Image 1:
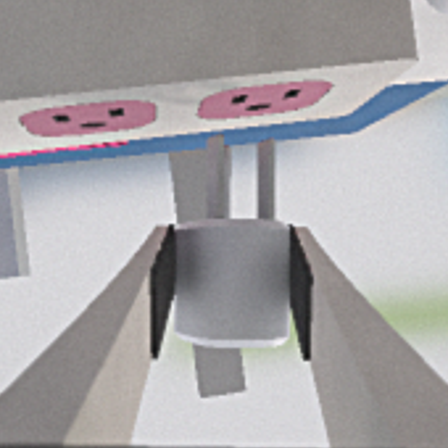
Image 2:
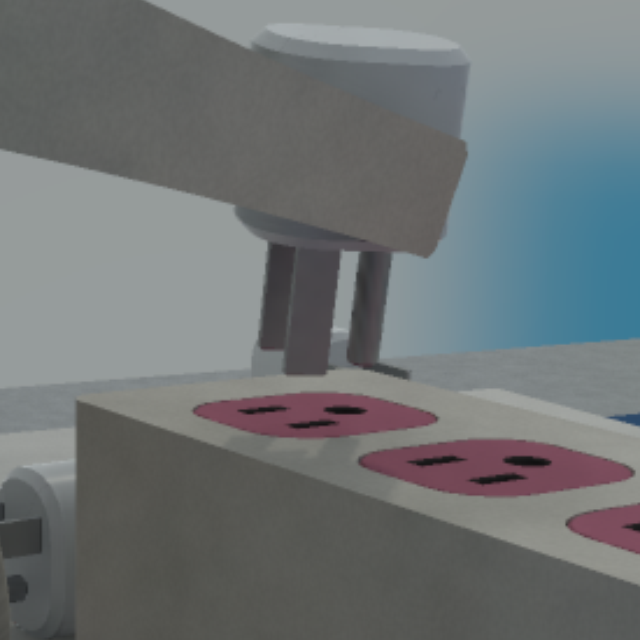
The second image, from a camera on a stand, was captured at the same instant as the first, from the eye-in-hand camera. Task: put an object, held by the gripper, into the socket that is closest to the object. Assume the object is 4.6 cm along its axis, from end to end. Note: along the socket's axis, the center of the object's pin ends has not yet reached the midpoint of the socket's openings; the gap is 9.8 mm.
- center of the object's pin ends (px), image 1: (231, 141)
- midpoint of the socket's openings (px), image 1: (262, 101)
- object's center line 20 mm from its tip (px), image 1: (231, 227)
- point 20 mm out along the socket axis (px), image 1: (272, 182)
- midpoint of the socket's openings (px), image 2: (314, 413)
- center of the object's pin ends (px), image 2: (324, 362)
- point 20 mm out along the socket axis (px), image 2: (319, 282)
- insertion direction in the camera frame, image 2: [-0.02, 0.95, 0.31]
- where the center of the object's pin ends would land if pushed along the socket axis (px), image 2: (321, 428)
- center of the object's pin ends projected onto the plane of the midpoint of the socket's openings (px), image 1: (226, 100)
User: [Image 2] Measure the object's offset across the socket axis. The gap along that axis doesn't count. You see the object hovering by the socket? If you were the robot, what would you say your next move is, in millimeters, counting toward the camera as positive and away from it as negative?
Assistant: -11.0 mm
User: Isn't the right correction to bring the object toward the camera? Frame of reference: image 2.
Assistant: No
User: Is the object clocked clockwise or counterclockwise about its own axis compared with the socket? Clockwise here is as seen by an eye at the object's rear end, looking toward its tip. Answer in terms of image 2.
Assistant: clockwise
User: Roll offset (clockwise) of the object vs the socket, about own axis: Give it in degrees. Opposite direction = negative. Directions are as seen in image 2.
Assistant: +18
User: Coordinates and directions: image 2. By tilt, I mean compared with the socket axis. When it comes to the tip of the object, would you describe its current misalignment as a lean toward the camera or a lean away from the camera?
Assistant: Away
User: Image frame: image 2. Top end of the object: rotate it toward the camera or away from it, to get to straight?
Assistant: Away
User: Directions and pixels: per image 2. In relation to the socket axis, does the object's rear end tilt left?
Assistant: no
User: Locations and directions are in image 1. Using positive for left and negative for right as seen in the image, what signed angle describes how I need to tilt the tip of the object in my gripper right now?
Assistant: 8°
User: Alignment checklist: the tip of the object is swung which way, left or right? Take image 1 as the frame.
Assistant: right
